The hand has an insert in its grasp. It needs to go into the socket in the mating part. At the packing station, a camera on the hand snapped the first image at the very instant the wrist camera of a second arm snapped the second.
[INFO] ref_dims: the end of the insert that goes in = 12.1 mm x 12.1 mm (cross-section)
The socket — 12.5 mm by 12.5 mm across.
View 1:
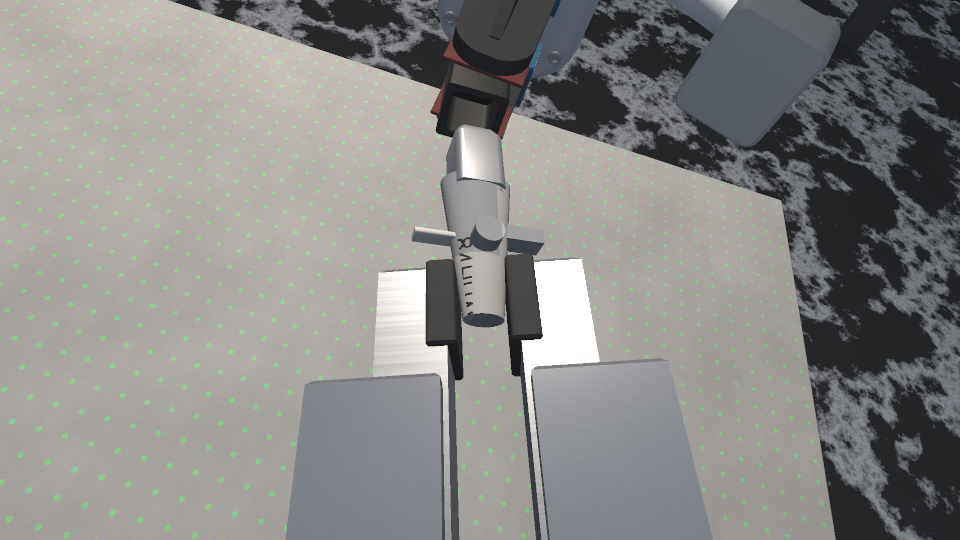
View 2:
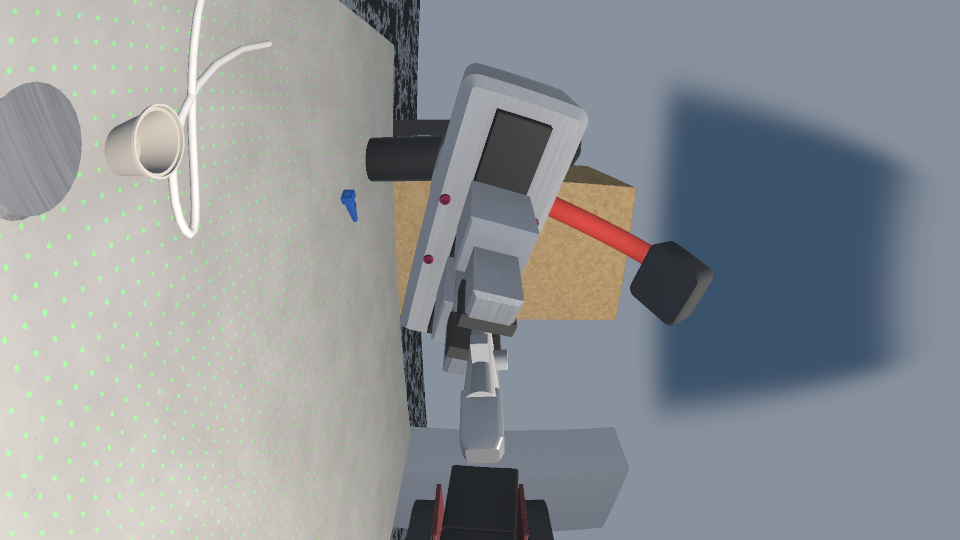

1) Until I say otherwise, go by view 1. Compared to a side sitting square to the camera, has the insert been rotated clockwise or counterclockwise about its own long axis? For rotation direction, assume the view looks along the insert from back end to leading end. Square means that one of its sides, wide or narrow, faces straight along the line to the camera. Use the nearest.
clockwise

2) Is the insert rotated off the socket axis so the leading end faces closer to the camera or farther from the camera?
closer

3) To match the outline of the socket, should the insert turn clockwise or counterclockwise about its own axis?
counterclockwise

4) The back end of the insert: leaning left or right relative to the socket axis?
right

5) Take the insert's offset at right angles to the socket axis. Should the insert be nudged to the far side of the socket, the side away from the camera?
No

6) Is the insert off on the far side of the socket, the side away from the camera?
Yes

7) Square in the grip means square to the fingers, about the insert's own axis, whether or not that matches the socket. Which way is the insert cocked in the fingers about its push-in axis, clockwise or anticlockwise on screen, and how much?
clockwise, 20°

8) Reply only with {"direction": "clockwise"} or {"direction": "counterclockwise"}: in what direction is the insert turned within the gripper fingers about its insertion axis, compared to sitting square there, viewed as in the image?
{"direction": "clockwise"}

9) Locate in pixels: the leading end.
(472,139)

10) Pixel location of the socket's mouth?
(471,116)

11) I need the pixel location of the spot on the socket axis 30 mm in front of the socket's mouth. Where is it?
(461,192)

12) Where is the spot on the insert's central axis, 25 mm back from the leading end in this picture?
(477,215)

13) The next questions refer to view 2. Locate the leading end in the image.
(482,456)

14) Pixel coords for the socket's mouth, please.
(485,483)

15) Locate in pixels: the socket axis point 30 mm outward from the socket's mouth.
(492,401)

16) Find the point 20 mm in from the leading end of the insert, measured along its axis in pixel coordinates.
(482,397)

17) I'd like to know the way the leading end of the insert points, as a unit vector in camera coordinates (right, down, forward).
[0.00, 0.60, -0.80]

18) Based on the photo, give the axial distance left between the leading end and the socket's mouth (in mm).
7.9

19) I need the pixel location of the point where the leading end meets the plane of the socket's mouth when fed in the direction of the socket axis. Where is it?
(480,480)

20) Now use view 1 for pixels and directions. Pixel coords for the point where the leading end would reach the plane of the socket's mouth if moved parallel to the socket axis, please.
(474,121)
